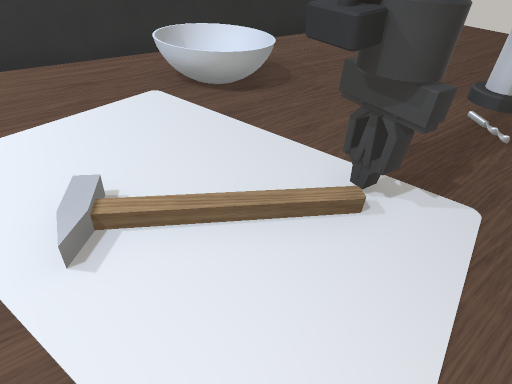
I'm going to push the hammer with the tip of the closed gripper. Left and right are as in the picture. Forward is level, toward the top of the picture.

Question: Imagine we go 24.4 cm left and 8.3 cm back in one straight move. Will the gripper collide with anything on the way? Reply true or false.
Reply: true
